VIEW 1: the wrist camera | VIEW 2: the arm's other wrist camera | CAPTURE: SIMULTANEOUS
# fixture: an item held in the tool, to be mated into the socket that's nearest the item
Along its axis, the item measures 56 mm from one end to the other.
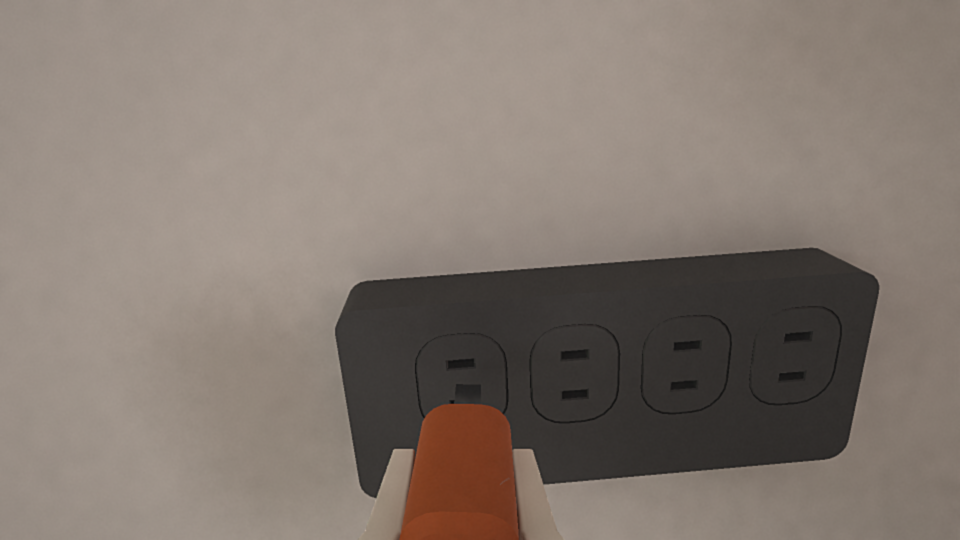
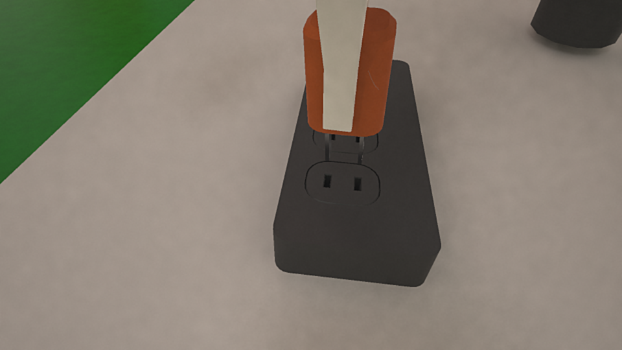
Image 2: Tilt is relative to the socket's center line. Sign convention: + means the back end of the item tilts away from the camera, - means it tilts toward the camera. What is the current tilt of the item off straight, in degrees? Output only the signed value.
-4
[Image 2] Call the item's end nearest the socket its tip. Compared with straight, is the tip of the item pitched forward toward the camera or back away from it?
The tip is pitched back away from the camera.
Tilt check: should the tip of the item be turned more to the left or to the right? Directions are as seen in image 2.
left
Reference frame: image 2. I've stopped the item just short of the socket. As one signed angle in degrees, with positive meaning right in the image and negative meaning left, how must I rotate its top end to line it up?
4°
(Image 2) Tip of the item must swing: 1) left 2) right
1
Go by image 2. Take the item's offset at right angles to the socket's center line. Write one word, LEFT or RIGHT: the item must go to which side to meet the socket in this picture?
RIGHT
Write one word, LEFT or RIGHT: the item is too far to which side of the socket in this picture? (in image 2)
LEFT
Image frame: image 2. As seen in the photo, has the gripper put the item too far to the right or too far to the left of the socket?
It has put it too far to the left.
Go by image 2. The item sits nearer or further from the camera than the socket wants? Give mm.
Further, 1.1 mm.
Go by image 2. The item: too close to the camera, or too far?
Too far
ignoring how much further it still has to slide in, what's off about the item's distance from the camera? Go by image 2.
it's too far
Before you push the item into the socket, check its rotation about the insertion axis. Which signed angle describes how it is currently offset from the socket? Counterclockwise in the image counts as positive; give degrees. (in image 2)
-5°
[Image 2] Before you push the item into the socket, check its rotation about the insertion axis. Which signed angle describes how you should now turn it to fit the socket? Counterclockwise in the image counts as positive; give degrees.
+5°
